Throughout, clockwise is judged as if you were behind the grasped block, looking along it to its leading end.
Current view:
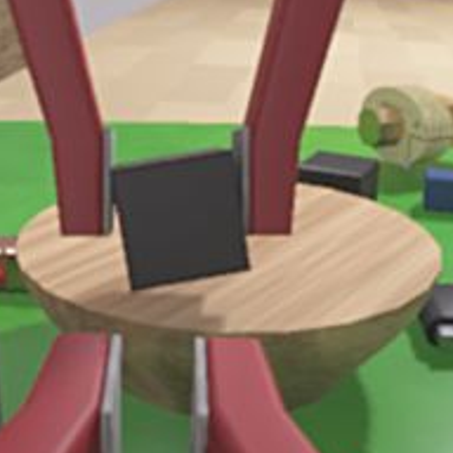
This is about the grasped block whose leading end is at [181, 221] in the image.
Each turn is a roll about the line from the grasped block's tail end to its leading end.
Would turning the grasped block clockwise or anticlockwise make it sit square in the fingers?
Anticlockwise
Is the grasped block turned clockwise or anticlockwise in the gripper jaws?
Clockwise
